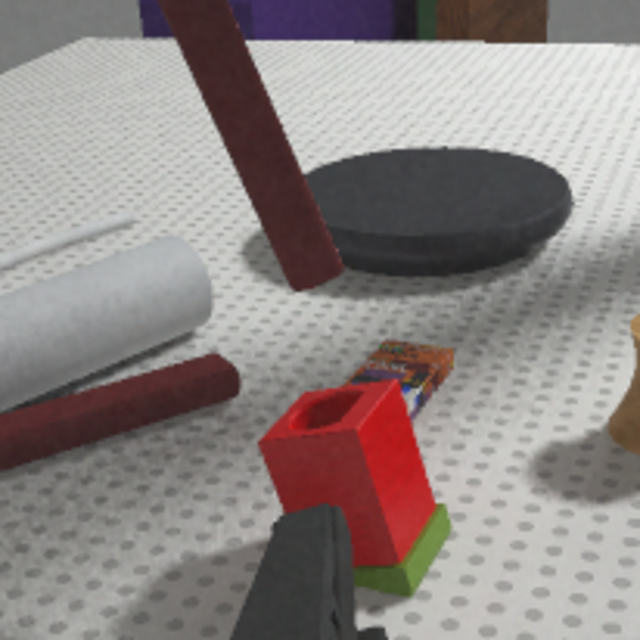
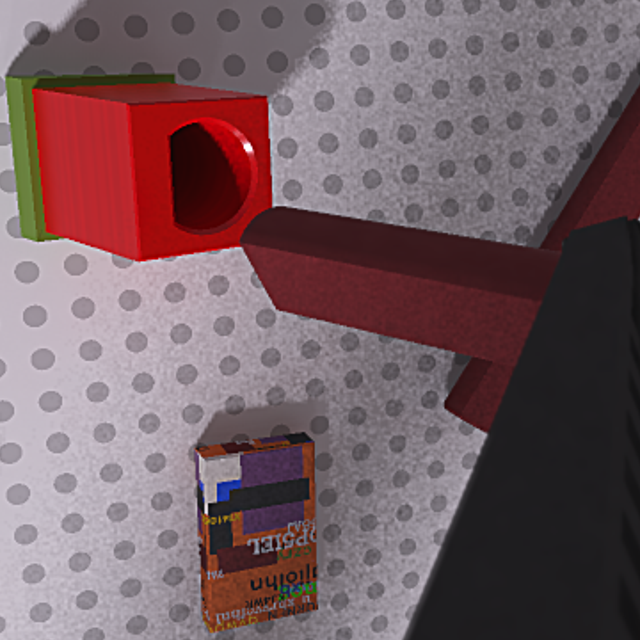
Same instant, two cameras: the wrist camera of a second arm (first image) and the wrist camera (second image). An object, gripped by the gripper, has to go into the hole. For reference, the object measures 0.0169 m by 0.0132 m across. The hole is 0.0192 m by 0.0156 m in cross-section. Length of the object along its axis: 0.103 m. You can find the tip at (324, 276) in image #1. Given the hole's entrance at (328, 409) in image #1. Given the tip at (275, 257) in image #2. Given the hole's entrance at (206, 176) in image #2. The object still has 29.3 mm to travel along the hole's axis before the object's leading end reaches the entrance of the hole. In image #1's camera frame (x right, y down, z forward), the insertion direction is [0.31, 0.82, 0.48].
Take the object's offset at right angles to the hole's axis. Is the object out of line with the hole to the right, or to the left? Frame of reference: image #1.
right

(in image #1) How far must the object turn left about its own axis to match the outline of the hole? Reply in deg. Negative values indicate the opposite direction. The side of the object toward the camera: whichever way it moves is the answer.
29

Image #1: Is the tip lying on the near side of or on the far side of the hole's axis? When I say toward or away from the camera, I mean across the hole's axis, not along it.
Far side

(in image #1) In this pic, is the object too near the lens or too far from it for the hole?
Too far

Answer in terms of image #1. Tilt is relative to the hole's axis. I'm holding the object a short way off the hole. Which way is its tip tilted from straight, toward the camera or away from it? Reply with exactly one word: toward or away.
toward

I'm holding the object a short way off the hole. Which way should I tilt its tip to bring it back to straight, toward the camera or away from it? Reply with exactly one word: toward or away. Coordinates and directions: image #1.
away

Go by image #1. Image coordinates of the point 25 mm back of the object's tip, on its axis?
(278, 172)

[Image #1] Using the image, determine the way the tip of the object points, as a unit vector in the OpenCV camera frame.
[0.42, 0.81, 0.41]

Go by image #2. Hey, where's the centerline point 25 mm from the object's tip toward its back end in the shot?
(386, 280)

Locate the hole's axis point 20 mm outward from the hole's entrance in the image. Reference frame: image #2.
(268, 190)

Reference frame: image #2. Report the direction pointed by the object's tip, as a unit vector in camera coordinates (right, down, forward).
[-0.81, -0.16, 0.56]

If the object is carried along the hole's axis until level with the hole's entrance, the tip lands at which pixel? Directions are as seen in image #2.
(182, 231)

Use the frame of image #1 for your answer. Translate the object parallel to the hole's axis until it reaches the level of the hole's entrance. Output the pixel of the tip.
(361, 390)

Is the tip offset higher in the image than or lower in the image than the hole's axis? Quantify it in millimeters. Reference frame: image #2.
10 mm lower
